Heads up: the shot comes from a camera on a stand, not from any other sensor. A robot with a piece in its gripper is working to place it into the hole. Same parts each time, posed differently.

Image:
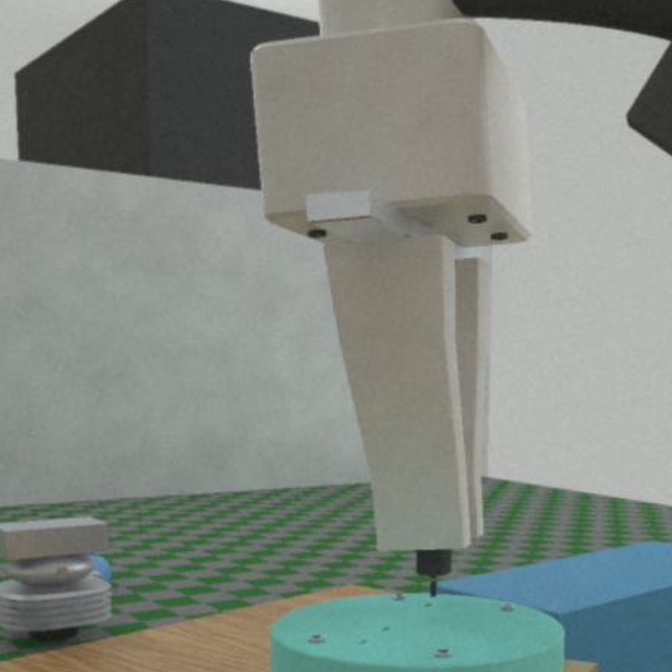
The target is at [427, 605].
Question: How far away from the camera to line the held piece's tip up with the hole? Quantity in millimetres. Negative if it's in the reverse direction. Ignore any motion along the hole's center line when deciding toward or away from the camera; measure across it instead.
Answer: 1.2
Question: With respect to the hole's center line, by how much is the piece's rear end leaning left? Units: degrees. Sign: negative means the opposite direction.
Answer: 0
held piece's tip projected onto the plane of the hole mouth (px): [433, 606]
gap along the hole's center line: 2.8 mm

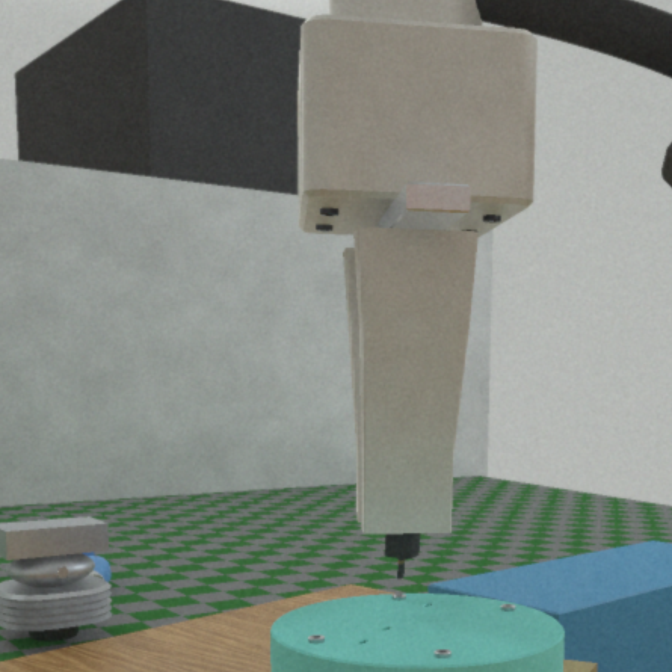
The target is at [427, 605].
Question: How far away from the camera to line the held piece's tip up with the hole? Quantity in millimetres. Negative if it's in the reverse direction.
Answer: -7.2
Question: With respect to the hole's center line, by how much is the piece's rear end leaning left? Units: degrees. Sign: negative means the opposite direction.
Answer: -3
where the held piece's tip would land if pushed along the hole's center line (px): [400, 599]
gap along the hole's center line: 6.2 mm

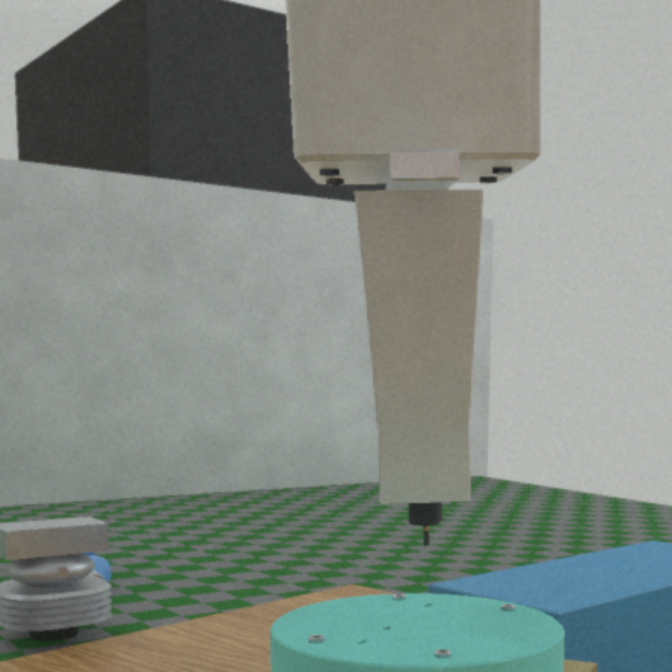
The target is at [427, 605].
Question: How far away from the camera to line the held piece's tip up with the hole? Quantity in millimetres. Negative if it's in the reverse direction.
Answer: -1.8
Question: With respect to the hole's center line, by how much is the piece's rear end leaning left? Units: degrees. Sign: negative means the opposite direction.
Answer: 2
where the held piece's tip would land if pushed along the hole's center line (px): [425, 603]
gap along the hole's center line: 16.9 mm

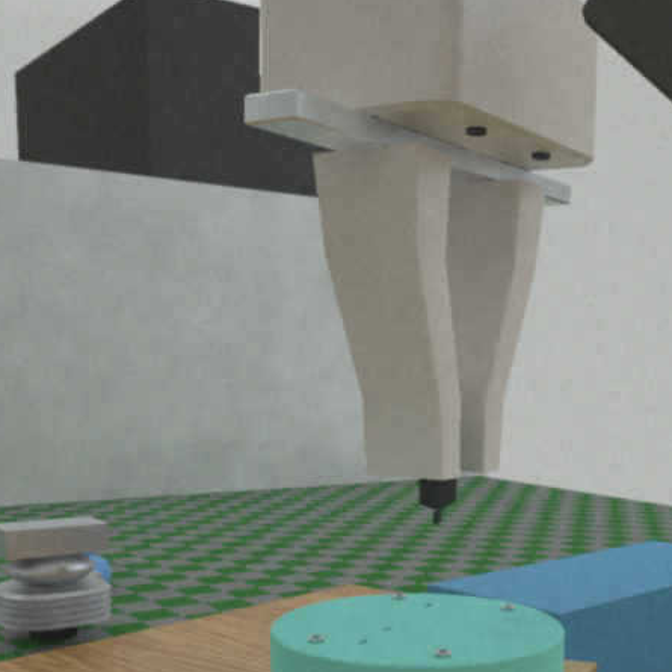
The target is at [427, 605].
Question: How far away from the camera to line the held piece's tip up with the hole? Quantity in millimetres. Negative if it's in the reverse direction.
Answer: 0.8
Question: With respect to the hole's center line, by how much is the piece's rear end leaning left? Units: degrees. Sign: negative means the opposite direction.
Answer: 0
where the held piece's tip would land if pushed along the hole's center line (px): [436, 605]
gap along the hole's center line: 23.7 mm

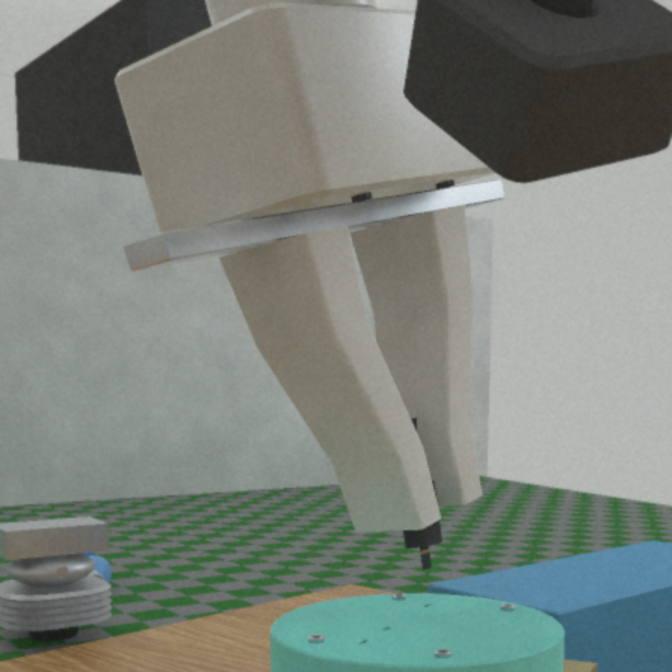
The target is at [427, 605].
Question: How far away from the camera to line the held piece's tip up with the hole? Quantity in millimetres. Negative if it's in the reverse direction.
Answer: 1.9
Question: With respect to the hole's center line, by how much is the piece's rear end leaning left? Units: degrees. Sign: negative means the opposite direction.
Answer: 9
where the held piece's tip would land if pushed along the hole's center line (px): [426, 606]
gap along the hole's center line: 10.8 mm

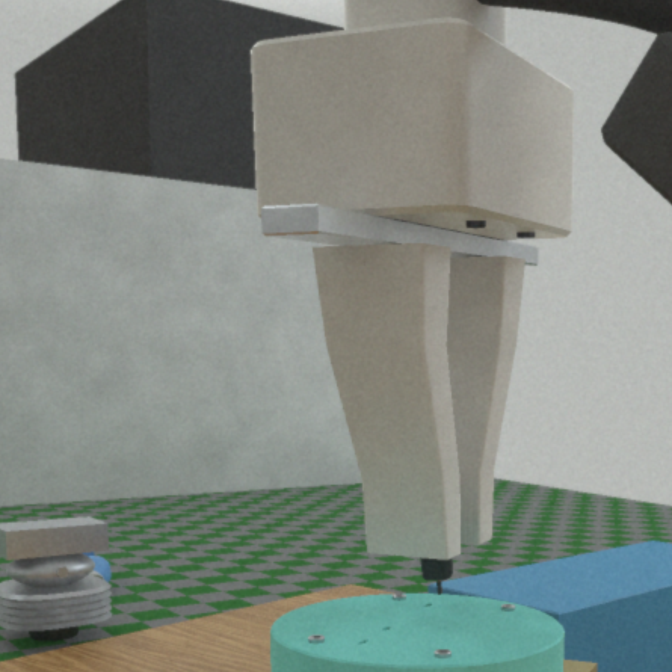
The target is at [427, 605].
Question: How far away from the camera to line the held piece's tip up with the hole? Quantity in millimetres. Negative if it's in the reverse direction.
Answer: -1.9
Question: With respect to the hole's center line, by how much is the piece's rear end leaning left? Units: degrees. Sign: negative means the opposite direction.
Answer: 6
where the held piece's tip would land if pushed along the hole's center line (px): [439, 603]
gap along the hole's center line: 3.4 mm

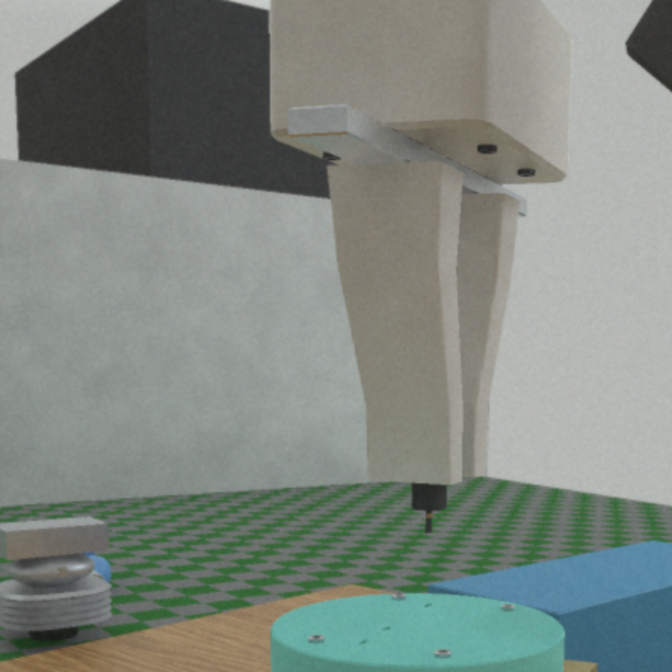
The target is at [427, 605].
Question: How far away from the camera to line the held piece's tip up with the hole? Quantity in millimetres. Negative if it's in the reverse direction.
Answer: 0.0
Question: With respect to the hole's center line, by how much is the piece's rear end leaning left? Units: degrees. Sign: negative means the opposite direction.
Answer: 0
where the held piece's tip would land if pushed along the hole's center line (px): [427, 605]
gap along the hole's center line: 20.7 mm

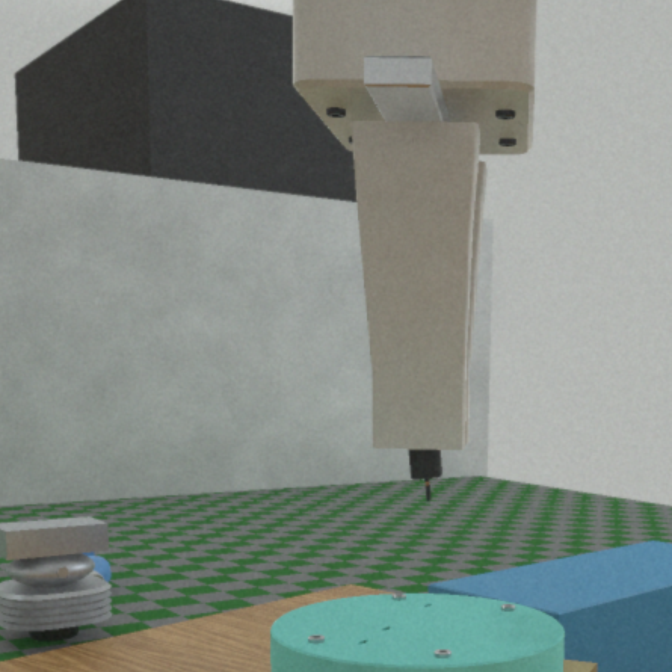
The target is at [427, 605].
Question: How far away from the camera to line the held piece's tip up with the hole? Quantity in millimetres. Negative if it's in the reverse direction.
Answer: 0.0
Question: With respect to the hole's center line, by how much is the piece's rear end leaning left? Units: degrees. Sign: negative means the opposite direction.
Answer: 6
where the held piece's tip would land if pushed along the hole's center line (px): [427, 605]
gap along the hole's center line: 29.8 mm
